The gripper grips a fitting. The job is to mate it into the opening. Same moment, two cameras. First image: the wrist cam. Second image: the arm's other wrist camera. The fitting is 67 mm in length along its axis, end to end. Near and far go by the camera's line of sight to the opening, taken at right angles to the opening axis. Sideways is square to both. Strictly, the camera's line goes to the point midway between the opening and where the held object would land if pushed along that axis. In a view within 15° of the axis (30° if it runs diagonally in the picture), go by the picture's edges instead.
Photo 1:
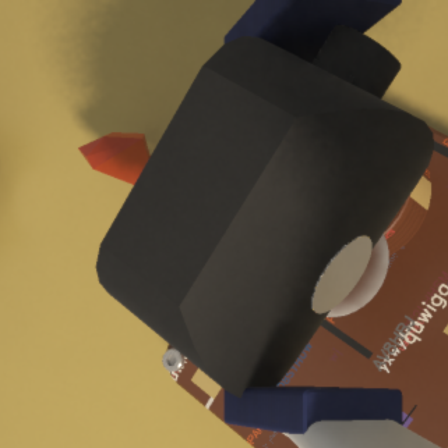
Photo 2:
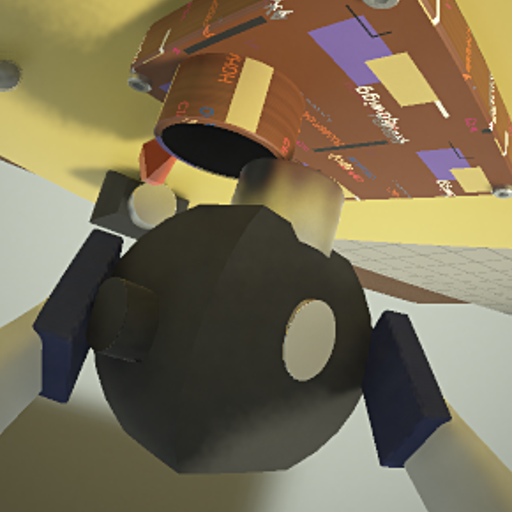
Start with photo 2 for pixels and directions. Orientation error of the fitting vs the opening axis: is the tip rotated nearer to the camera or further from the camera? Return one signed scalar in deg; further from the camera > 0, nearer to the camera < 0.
0.5
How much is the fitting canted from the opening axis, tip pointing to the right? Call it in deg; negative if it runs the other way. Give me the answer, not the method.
3.2
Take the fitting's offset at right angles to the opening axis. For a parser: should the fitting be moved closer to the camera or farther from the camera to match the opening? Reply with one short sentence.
It should be moved closer to the camera.
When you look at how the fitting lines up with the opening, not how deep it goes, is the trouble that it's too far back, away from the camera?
Yes
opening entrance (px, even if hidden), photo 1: (340, 183)
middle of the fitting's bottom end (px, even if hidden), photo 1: (335, 263)
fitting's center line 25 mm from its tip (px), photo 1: (293, 241)
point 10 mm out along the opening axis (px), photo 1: (325, 173)
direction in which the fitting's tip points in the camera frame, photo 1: [0.53, 0.06, 0.85]
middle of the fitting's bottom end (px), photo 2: (294, 182)
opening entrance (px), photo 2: (220, 154)
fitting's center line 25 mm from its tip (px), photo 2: (263, 281)
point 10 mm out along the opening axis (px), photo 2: (208, 193)
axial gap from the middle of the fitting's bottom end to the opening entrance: 0.0008 m
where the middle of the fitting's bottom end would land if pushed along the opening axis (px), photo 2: (294, 179)
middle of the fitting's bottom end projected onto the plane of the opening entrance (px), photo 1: (336, 264)
